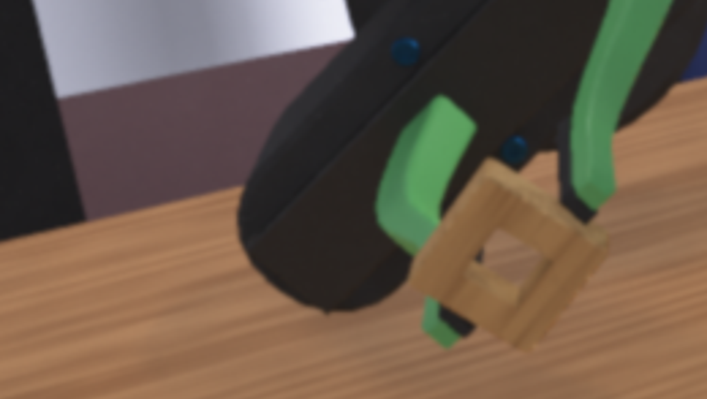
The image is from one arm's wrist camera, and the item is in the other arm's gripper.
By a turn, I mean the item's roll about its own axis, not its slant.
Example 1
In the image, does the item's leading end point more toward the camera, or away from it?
Toward
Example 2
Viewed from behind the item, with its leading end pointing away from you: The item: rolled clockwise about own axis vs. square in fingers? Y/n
Yes
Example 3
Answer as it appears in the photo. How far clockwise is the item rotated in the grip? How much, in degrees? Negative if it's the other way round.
-10
